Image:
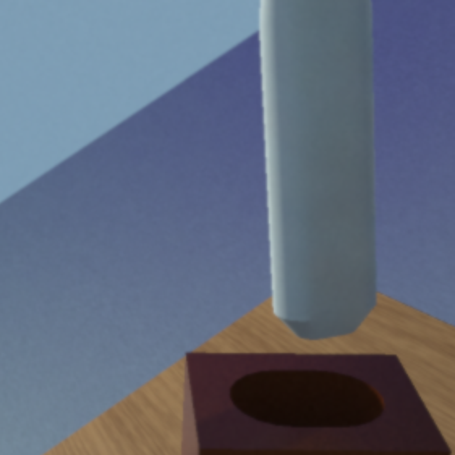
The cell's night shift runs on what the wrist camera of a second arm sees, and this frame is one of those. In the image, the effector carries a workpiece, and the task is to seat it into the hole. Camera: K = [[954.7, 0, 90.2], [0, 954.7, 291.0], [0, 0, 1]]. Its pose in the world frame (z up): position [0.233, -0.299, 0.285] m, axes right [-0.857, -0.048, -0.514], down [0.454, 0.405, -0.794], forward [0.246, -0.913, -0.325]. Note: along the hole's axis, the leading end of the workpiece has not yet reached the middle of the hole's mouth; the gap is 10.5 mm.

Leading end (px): (325, 330)
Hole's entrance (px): (306, 397)
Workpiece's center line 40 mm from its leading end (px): (317, 70)
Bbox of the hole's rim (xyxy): [229, 370, 383, 427]
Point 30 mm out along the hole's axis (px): (324, 218)
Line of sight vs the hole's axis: 61 deg
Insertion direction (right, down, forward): [0.00, 0.91, 0.40]
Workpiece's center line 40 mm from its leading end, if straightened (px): (353, 73)
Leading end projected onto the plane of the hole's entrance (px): (319, 389)
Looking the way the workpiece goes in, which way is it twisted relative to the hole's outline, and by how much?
Counterclockwise, 15°
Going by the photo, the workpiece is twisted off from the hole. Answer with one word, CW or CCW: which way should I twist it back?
CW
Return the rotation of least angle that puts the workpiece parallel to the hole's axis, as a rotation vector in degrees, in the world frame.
[-5, -6, -3]
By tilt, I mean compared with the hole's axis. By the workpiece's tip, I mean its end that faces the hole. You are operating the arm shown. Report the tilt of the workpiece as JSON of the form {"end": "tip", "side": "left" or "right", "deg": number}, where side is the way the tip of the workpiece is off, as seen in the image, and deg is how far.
{"end": "tip", "side": "right", "deg": 7}
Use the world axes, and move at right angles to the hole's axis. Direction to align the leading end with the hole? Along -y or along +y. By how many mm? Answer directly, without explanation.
+y, 2.5 mm
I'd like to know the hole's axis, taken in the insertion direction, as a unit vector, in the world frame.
[0.51, 0.00, -0.86]
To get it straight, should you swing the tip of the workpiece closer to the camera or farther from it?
farther
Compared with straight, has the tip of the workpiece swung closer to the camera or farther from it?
closer
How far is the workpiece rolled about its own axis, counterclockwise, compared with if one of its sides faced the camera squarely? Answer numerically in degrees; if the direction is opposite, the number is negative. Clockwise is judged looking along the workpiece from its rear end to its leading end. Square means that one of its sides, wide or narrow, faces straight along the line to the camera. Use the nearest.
26
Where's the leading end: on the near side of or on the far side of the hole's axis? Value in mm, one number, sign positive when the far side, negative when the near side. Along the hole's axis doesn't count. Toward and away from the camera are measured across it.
3.0
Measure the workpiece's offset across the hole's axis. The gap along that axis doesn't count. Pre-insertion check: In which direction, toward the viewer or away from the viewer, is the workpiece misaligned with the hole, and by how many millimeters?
Away from the viewer, 3.0 mm
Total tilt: 9 deg
